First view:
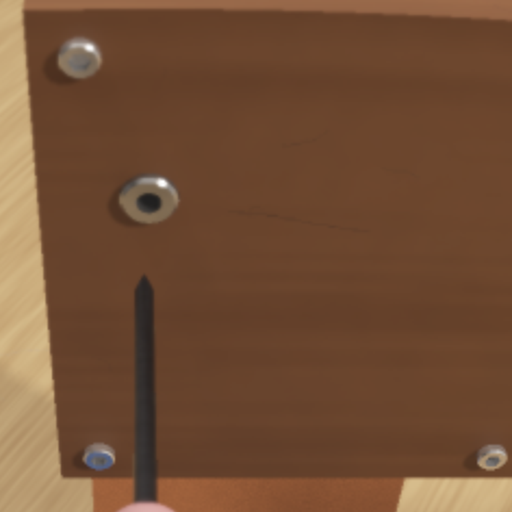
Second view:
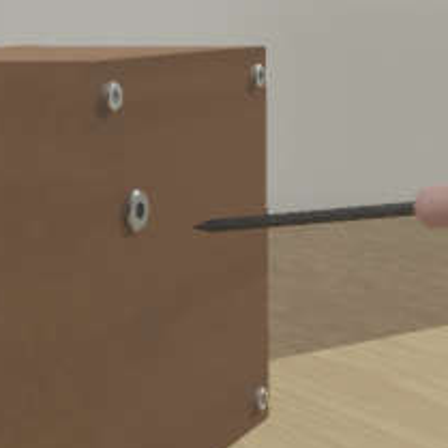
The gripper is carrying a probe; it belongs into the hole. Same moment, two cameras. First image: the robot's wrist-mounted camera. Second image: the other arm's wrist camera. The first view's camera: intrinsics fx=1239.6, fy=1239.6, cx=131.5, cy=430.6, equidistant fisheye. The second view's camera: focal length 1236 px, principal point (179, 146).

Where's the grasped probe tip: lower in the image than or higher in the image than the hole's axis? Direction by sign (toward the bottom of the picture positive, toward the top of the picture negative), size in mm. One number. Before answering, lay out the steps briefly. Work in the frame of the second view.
Tip at (193, 227), hole at (140, 210)
Gap along the axis ≈ 9.7 mm
Pushed straight in, it lands at (138, 223)
Its miss has a component of 12.8 px toward the bottom of the picture
Scale that way ≈ 6.37 px/mm
Offset = 12.8 / 6.37 = 2.0 mm
=> 2.0
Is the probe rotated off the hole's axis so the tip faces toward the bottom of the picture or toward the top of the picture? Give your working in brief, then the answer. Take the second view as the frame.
Tip at (193, 227)
30 mm back along its center line: (380, 211)
If it were straight, that would be at (382, 241)
The difference has a component of 29.8 px toward the top of the picture
At about 7.03 px/mm, that's 29.8 / 7.03 = 4.2 mm
Its tail end leans asin(4.2 / 30) = 8° that way, so its tip points toward the bottom of the picture
=> Down
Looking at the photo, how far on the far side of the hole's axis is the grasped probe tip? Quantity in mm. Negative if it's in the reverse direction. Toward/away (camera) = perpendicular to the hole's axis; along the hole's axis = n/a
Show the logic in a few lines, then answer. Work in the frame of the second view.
The second view: tip at (193, 227), hole at (140, 210)
The first view: tip at (144, 275), hole at (148, 203)
Let g be the gap along the axis, d the offset away from the second view's camera, and s the offset downward in the second view
s ≈ 2.0 mm
In the second view it looks 8.4 mm out along the axis: 0.88 g + 0.48 d = 8.4
In the first view it looks -0.4 mm across the axis (right is positive): 0.98 d - 0.18 s = -0.4
Solving: g = 9.6 mm, d = 0.0 mm
=> 0.0
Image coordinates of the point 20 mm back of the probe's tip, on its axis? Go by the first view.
(144, 397)
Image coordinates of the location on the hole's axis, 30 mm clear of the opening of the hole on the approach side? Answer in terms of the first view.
(147, 408)
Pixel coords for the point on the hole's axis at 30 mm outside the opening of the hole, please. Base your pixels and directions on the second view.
(319, 223)
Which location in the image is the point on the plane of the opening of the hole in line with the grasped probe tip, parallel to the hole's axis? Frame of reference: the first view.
(144, 216)
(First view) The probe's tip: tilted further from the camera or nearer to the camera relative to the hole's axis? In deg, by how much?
8° further
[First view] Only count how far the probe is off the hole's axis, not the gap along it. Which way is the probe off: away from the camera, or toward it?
away
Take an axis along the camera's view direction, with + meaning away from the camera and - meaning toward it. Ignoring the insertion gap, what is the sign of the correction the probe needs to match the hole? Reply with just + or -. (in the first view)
-
